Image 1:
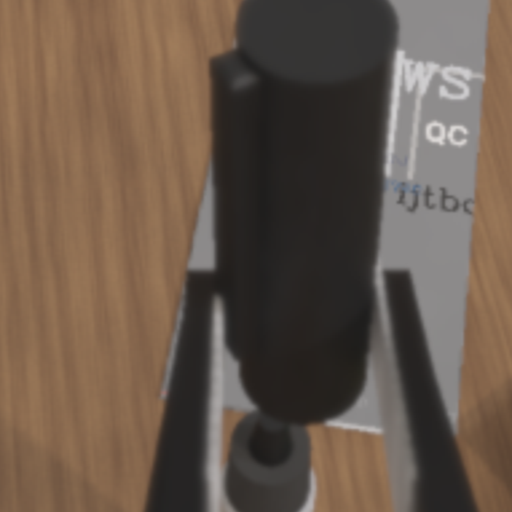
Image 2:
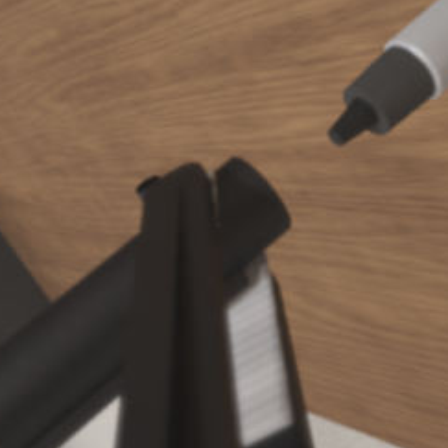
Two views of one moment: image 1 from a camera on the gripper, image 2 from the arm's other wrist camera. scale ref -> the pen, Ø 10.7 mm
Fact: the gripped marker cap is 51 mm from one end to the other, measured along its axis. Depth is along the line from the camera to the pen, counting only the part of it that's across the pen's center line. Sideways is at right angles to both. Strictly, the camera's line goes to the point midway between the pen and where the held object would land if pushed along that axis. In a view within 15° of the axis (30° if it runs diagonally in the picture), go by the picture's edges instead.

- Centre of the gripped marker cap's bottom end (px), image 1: [302, 369]
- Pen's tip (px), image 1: [273, 418]
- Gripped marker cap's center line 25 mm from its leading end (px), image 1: [308, 221]
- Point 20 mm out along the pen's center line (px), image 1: [280, 334]
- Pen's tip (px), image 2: [335, 138]
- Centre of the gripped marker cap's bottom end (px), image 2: [261, 191]
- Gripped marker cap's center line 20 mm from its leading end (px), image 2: [158, 277]
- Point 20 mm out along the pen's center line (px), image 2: [245, 217]
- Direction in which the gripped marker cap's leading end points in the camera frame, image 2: [0.77, -0.57, 0.29]
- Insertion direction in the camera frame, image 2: [0.73, -0.55, 0.40]
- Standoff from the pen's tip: 16 mm
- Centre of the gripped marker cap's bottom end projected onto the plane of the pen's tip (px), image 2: [336, 126]
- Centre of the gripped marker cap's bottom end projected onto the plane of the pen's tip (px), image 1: [295, 437]
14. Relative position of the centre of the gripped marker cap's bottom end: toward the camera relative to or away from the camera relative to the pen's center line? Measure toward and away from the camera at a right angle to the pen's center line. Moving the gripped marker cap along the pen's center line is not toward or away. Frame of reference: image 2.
Toward
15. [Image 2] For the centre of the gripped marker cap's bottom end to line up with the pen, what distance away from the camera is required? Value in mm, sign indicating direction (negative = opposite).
3
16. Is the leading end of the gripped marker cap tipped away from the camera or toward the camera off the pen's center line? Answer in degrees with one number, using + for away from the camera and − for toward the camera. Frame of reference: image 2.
-6
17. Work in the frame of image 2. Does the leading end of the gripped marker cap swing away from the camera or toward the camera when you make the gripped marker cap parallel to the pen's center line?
Away
